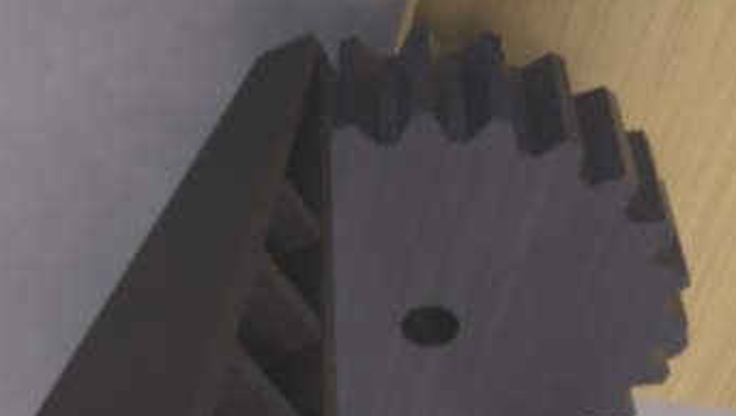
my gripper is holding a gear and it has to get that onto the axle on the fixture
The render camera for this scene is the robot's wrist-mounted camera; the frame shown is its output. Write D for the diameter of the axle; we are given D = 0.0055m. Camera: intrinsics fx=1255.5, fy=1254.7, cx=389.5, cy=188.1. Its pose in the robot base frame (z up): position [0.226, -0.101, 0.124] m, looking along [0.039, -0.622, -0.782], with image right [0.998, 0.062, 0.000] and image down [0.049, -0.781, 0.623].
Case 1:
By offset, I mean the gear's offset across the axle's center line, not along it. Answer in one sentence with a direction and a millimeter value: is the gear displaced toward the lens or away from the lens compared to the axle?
It is displaced 22.7 mm toward the lens.

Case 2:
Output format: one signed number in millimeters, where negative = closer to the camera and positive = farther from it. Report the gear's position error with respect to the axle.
-22.7

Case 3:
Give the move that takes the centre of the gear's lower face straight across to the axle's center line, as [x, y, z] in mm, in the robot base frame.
[28.9, -16.1, 0.0]

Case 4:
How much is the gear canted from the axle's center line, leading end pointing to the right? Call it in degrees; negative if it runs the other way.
0

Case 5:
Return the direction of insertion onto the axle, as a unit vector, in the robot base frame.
[0.00, 0.00, -1.00]

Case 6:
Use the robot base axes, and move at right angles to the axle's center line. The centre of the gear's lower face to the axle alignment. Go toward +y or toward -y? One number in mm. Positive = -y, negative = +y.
16.1
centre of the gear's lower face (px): (426, 231)
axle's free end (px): (666, 348)
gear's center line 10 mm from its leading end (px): (429, 296)
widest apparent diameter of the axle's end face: 33 px
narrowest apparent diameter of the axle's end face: 22 px
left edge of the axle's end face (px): (650, 350)
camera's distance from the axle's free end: 14.9 cm
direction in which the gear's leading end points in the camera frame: [0.00, -0.62, 0.78]
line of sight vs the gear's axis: 40°

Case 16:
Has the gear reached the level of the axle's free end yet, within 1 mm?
yes
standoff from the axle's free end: 0.2 mm
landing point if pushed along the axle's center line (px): (426, 230)
